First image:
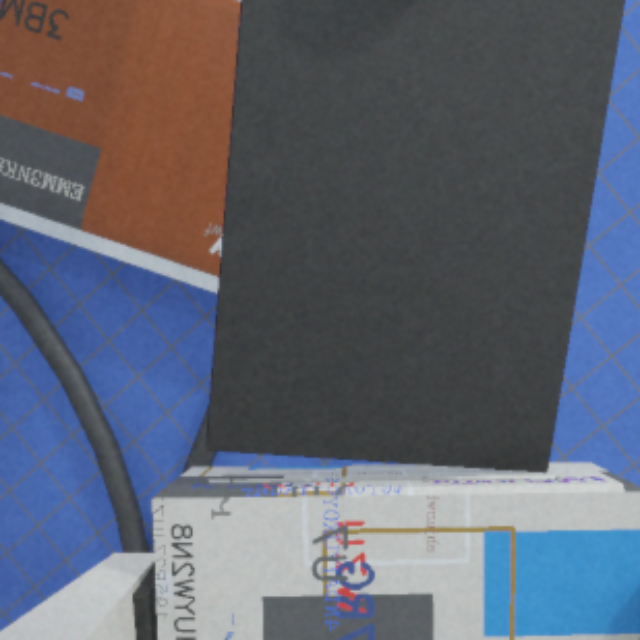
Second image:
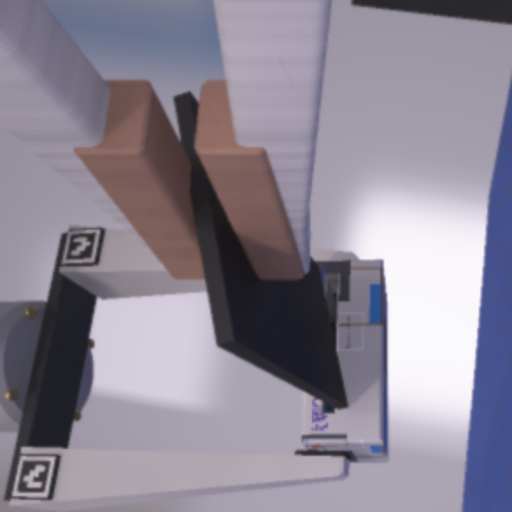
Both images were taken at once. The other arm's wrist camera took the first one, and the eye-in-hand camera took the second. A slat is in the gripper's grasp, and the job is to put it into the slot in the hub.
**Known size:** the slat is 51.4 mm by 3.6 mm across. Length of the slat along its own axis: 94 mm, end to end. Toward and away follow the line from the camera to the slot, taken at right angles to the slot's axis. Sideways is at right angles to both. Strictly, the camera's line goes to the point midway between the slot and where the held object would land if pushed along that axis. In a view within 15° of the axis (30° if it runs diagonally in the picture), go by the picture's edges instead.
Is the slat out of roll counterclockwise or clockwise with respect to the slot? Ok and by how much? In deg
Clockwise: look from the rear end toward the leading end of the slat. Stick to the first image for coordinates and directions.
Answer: counterclockwise, 12°
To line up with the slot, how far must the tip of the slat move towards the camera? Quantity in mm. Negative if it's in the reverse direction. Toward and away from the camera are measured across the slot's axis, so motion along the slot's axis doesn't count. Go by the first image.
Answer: 0
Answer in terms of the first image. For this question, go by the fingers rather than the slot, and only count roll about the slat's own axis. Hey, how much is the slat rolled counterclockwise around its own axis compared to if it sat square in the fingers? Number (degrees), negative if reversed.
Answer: 13
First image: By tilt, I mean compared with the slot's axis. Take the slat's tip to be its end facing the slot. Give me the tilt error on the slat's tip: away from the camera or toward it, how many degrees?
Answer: Away from the camera, 6°
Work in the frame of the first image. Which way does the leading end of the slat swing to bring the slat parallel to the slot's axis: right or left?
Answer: right
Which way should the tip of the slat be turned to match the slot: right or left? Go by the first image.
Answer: Right
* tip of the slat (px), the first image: (383, 459)
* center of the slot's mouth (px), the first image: (384, 479)
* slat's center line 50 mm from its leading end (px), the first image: (427, 102)
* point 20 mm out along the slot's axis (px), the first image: (383, 343)
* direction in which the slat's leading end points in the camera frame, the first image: [-0.12, 0.97, 0.23]
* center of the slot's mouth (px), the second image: (330, 340)
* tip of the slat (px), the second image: (328, 337)
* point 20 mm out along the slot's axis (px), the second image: (321, 317)
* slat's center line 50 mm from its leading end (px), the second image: (280, 289)
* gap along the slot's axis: 3 mm
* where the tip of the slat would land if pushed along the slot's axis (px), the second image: (330, 340)
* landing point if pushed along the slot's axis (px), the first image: (383, 479)
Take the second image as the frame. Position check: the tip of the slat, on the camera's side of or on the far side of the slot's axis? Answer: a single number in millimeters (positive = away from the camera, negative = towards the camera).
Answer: 0
